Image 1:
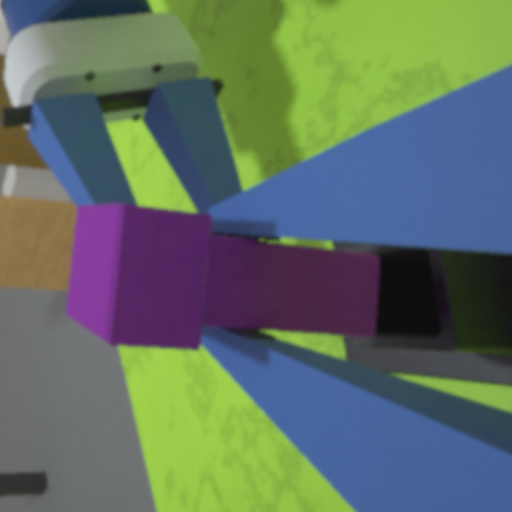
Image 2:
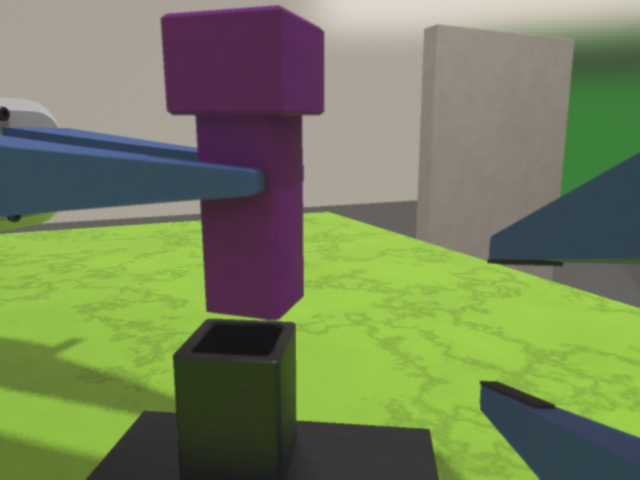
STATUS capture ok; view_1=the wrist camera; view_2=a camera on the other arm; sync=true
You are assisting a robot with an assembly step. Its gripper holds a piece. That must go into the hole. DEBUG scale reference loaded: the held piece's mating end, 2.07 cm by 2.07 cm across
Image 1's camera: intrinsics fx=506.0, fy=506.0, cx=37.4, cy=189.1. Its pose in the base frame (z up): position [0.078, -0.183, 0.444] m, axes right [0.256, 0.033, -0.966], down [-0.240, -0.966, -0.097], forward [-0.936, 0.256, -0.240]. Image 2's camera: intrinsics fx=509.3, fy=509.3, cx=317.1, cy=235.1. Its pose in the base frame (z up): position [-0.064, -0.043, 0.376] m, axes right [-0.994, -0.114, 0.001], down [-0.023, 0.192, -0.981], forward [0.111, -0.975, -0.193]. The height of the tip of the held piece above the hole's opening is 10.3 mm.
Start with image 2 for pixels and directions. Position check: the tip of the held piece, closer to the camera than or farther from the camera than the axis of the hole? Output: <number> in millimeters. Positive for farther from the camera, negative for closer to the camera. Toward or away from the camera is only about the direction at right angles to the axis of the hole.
-1.7
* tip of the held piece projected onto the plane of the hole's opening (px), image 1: (374, 292)
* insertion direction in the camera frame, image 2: [0.00, 0.98, 0.19]
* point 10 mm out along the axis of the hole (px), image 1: (361, 290)
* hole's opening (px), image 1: (392, 292)
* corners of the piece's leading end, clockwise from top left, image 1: (315, 248), (380, 254), (374, 339), (309, 321)
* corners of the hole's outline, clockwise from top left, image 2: (213, 322), (283, 325), (268, 355), (188, 351)
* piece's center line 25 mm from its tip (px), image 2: (254, 211)

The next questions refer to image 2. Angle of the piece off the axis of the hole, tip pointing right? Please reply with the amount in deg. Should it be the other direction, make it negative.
0
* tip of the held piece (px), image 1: (342, 290)
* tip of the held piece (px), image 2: (256, 302)
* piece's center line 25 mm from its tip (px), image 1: (261, 282)

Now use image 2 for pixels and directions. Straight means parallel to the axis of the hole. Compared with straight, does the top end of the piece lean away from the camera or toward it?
toward
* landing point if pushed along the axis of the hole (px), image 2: (257, 338)

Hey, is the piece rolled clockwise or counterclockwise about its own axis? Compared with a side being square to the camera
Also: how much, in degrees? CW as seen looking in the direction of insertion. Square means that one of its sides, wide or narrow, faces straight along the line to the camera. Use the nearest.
25° clockwise
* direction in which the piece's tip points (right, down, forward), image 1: [0.96, 0.13, 0.23]

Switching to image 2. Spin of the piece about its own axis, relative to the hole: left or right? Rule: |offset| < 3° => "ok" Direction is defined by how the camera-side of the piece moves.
left

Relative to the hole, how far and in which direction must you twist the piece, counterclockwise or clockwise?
Twist it 12° counterclockwise.
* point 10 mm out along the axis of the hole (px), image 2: (237, 302)
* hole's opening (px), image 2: (238, 337)

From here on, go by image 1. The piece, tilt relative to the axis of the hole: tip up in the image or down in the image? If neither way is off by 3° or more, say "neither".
neither

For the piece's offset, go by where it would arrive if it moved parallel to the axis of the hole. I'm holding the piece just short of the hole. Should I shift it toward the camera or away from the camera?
I should shift it toward the camera.
